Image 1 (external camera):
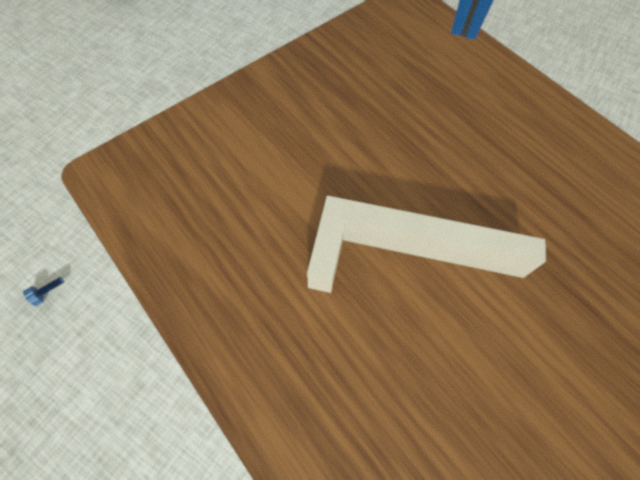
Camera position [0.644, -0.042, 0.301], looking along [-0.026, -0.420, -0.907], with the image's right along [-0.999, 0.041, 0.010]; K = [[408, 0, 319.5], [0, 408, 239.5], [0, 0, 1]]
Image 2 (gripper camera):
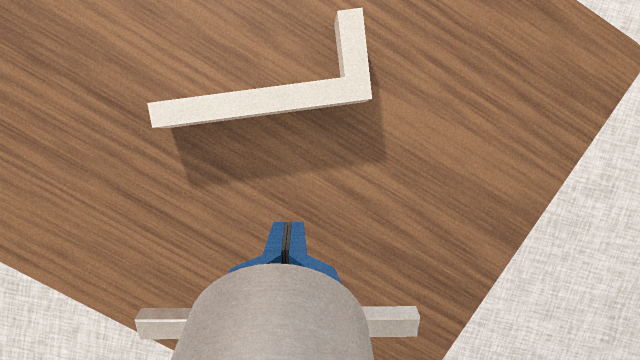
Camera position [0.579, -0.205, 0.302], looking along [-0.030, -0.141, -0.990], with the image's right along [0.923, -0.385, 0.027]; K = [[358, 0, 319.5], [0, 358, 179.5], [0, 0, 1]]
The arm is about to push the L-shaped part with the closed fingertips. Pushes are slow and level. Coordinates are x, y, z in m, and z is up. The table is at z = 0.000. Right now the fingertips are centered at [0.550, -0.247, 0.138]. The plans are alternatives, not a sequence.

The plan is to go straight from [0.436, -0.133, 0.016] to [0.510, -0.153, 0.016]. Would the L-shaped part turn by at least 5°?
No.

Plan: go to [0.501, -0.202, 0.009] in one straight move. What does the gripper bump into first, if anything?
Nothing
